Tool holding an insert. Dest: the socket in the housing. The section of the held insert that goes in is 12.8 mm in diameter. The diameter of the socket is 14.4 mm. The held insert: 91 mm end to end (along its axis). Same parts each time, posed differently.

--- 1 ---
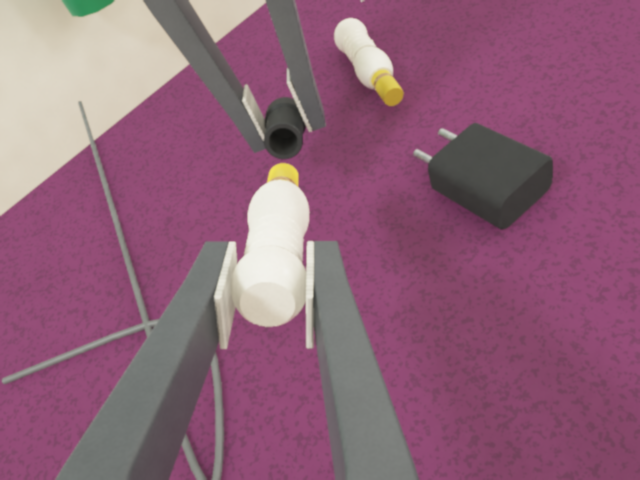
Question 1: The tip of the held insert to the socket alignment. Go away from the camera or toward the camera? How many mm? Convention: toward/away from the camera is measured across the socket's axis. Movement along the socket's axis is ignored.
Away, 1 mm
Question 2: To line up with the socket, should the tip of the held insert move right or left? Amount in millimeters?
Left, 2 mm
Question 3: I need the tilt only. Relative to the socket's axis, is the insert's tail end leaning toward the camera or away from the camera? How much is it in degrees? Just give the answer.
Toward, 4°
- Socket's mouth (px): [283, 141]
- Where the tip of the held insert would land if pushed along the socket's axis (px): [287, 139]
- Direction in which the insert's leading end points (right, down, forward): [-0.01, -0.49, 0.87]

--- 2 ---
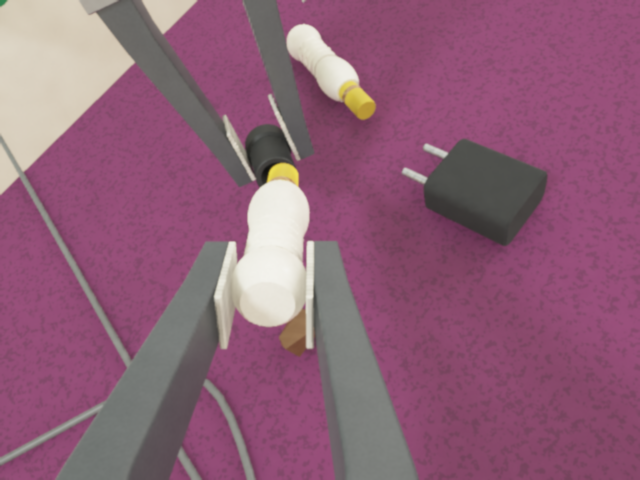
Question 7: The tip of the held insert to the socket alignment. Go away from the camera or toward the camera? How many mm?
Away, 8 mm
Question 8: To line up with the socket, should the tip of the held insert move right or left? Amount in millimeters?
Left, 3 mm
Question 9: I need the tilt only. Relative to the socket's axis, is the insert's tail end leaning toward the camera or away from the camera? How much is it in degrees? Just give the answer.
Toward, 9°
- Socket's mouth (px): [276, 176]
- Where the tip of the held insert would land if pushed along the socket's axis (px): [278, 160]
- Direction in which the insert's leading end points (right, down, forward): [-0.01, -0.49, 0.87]
